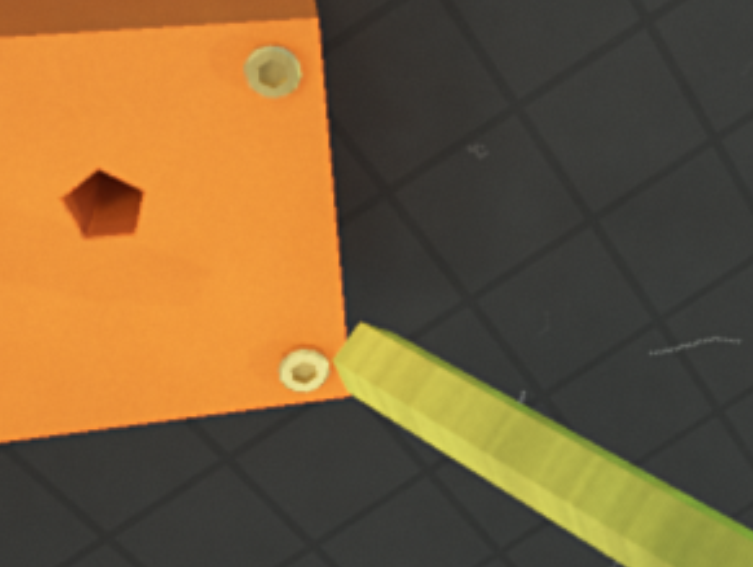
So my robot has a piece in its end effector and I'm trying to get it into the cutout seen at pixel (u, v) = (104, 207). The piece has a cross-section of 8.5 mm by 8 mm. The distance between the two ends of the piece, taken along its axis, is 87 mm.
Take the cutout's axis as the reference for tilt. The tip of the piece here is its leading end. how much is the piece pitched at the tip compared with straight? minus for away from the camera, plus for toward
-6.1°
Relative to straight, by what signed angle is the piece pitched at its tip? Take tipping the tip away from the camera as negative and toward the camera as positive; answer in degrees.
-6.1°
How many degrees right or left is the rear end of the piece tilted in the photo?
32.2° right.
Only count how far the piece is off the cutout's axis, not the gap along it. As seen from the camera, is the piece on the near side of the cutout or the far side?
far
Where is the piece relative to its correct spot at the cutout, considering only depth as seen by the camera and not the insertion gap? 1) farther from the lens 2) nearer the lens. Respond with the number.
1
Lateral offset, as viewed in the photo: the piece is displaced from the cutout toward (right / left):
Right
